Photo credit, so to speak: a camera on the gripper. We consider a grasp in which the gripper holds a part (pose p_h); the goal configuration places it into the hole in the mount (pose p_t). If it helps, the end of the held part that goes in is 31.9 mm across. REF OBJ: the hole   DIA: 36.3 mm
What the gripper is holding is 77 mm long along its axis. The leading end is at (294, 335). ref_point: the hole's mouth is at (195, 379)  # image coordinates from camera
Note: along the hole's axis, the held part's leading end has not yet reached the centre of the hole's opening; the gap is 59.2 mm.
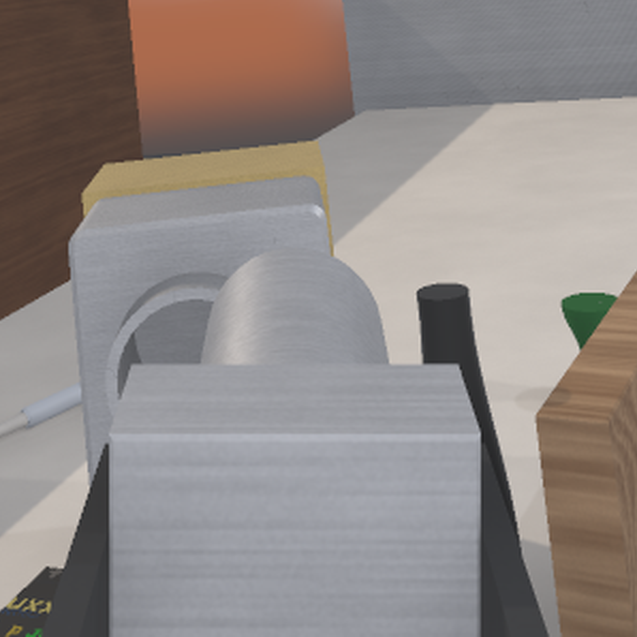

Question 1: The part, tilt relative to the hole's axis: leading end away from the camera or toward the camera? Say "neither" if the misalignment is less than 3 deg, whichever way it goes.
toward
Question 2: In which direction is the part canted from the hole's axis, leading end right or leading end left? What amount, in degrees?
1 deg right
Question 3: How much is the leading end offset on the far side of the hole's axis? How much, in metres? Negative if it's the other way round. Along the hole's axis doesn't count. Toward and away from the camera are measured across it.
-0.0310
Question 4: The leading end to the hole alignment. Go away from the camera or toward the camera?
away
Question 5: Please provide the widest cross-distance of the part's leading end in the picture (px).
175
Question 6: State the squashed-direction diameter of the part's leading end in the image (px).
173
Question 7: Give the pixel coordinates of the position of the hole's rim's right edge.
(272, 384)
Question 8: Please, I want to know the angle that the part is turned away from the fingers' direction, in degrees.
0
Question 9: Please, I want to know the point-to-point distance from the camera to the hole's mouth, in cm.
28.6 cm
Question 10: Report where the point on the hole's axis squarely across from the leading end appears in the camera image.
(173, 505)
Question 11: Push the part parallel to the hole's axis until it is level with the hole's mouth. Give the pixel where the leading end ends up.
(288, 248)
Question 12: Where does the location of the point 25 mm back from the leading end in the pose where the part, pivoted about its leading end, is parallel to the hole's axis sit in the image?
(298, 388)
